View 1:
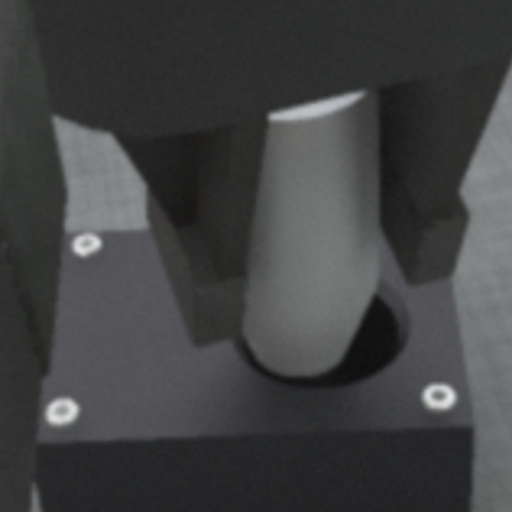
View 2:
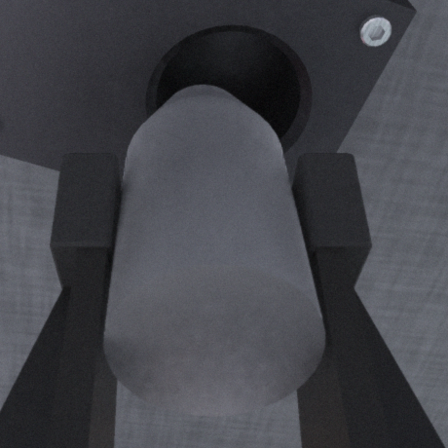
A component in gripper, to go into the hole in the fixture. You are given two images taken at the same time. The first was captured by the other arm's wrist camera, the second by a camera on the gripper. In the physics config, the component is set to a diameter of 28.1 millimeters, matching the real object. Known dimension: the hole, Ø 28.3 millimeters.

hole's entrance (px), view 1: (320, 323)
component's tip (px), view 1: (300, 342)
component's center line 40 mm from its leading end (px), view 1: (291, 161)
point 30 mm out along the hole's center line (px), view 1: (314, 191)
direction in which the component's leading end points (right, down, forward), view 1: [0.04, 0.81, 0.58]
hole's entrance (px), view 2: (228, 105)
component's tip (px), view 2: (201, 122)
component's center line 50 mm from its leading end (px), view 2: (211, 301)
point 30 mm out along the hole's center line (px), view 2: (239, 194)
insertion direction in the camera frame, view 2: [0.00, -0.60, 0.80]
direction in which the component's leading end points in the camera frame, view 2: [0.00, -0.60, 0.80]
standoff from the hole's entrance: 0 mm
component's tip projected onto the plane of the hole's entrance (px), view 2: (201, 122)
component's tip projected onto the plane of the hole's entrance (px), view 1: (300, 344)
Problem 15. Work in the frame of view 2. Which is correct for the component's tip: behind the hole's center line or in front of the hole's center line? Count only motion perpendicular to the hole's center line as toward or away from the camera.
behind
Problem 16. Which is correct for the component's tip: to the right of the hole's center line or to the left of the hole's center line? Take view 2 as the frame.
left
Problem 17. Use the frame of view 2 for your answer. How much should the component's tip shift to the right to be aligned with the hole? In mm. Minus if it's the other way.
5
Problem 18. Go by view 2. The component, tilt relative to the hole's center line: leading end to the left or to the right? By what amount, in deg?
0°
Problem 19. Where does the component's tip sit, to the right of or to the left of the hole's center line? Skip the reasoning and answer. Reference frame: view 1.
left
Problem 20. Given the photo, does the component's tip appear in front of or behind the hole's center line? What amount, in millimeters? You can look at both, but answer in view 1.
in front, 5 mm
